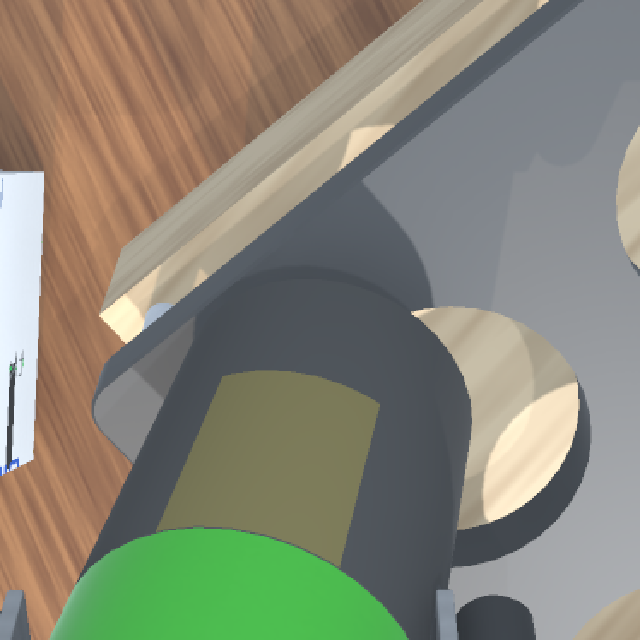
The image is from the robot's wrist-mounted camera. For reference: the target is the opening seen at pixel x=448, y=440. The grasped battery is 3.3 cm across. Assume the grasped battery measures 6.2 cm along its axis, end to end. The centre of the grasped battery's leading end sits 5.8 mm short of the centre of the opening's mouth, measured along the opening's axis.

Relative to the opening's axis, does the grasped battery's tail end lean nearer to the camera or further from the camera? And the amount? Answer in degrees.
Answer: Further, 8°
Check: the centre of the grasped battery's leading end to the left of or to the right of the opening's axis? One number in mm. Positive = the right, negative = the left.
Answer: -13.6
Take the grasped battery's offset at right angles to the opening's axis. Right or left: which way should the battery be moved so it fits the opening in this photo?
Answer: right
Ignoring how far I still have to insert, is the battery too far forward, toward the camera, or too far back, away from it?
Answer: It's too far forward.
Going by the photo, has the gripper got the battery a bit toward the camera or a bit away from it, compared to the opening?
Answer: A bit toward the camera, 9.5 mm.
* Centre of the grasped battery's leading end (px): [325, 404]
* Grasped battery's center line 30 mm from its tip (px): [262, 609]
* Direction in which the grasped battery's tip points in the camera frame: [0.19, -0.35, 0.92]
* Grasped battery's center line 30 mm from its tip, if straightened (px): [329, 569]
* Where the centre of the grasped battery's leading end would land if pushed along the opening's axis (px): [324, 378]
